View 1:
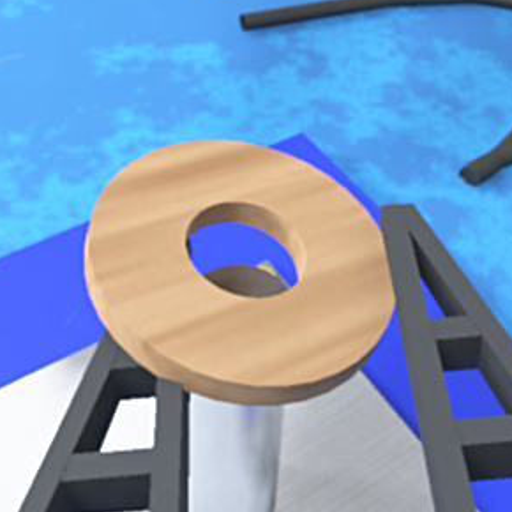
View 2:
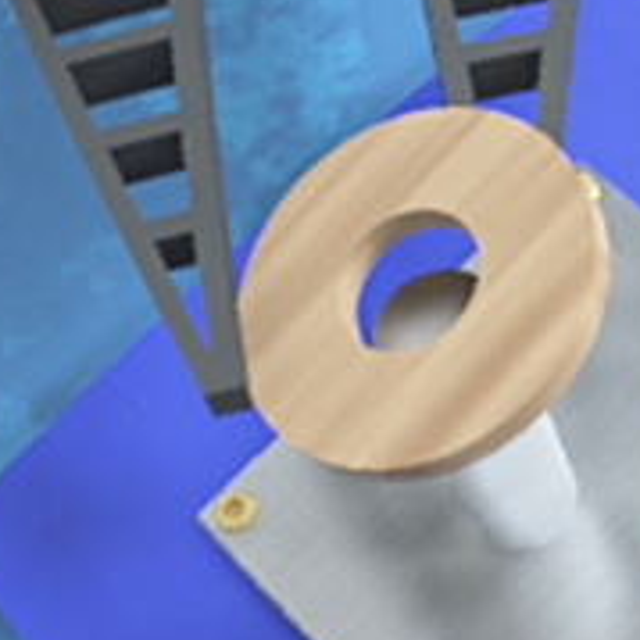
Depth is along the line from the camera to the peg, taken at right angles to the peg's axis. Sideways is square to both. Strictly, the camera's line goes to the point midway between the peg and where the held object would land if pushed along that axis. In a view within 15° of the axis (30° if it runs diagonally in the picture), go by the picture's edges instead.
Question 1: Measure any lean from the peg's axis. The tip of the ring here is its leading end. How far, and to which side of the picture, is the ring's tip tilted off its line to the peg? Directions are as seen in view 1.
11° to the left
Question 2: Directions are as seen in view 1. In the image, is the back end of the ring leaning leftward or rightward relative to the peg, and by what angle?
Rightward, 11°
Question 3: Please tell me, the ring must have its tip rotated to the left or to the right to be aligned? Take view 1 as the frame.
To the right.
